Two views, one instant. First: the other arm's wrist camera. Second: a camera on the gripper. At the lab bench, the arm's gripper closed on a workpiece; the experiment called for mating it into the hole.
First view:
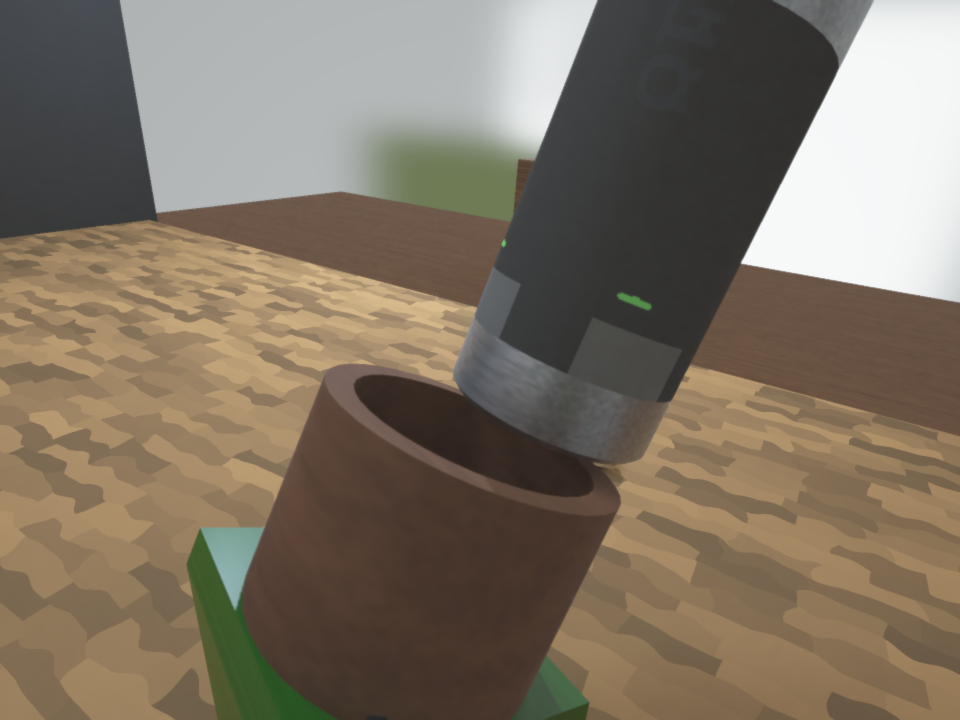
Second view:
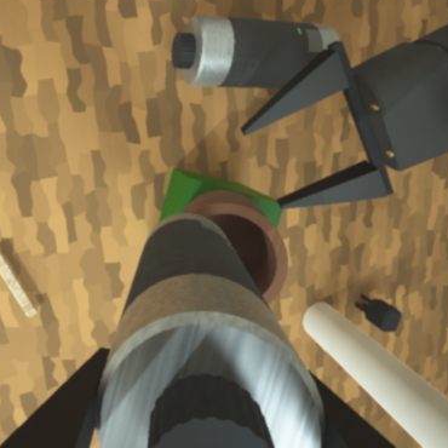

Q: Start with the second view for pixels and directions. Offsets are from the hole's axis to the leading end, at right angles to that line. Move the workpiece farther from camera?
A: Yes
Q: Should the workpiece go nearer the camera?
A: No
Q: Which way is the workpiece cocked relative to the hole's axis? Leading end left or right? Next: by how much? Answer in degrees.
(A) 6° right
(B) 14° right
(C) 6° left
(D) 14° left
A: C
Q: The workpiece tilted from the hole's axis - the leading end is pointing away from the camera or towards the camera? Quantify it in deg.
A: away, 2°
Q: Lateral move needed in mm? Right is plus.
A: 25.4 mm
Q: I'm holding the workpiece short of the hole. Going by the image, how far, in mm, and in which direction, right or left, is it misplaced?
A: 25.4 mm, left
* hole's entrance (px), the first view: (475, 428)
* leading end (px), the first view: (545, 413)
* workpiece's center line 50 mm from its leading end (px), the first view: (622, 241)
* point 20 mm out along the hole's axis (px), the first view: (508, 354)
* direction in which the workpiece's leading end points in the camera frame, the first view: [-0.36, 0.90, 0.25]
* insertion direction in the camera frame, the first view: [-0.40, 0.91, 0.14]
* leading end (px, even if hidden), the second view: (186, 255)
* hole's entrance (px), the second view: (226, 260)
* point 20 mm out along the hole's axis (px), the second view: (228, 273)
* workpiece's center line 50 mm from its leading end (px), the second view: (190, 291)
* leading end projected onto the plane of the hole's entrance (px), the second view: (187, 251)
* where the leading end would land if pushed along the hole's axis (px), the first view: (535, 435)
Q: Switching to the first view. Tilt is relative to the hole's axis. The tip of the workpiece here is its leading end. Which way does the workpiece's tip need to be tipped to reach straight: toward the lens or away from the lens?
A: Toward the lens, by 6°.
